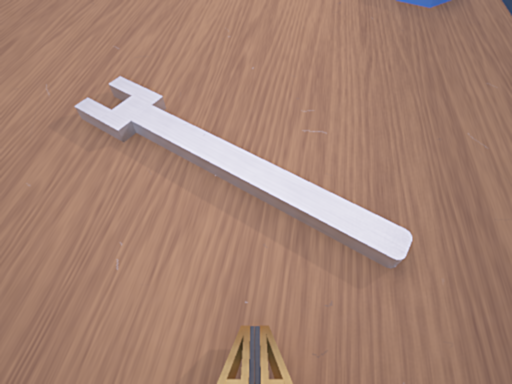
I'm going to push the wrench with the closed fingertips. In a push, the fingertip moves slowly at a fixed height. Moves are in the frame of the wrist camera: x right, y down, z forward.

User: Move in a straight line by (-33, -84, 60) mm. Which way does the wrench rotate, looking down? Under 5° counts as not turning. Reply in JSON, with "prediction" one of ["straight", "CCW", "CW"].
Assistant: {"prediction": "straight"}

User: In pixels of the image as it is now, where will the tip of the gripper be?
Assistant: (197, 139)
